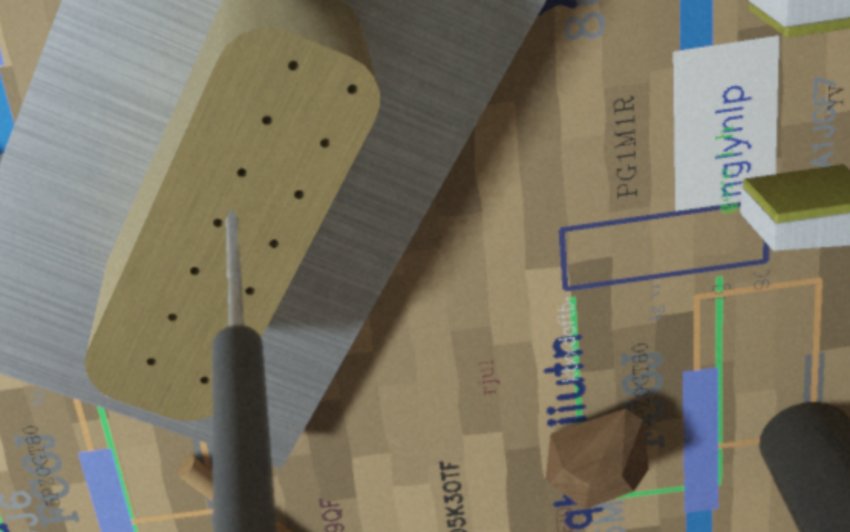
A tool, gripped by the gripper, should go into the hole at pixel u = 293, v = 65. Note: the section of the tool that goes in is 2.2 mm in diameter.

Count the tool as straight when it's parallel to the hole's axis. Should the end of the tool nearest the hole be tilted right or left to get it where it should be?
right

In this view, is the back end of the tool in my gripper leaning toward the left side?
No

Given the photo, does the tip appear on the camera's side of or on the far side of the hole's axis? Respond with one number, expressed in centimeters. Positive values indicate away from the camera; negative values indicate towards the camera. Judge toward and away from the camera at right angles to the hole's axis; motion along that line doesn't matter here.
0.0

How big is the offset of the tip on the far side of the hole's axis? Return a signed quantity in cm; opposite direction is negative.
0.0

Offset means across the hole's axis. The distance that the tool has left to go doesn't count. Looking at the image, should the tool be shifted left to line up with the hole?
No

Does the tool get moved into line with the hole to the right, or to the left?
right
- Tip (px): (232, 210)
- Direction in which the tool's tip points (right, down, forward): [-0.04, -0.40, 0.92]
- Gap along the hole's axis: 6.7 cm
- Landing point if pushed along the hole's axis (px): (236, 68)
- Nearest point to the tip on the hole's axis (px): (306, 206)
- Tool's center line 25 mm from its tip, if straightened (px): (229, 289)
